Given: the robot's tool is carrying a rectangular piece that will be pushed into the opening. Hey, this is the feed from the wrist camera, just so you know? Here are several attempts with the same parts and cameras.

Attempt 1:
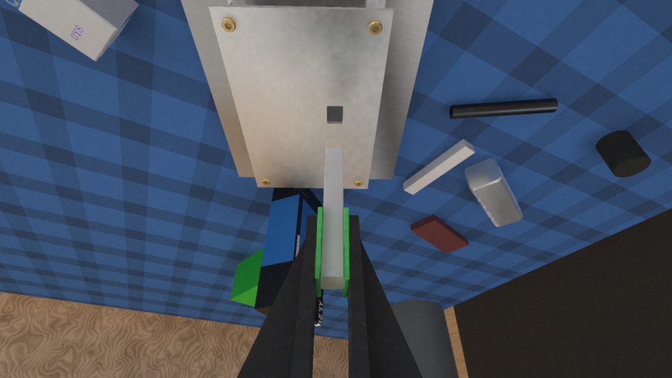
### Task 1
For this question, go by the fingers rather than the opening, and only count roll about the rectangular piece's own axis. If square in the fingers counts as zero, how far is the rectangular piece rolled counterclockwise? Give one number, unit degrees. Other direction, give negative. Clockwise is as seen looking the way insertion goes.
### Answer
0
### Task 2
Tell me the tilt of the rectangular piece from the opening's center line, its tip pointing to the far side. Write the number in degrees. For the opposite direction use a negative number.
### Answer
0
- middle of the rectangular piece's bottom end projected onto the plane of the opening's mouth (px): (334, 115)
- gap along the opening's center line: 24.7 mm

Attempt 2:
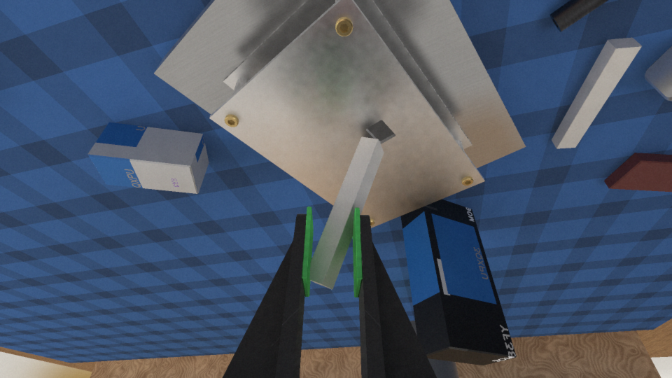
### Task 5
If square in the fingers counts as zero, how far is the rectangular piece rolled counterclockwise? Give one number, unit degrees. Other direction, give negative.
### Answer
22
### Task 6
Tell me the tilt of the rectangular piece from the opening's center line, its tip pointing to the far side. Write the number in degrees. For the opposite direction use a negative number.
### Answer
-16
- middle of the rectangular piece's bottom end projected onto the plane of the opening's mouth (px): (372, 137)
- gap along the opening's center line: 3.9 mm
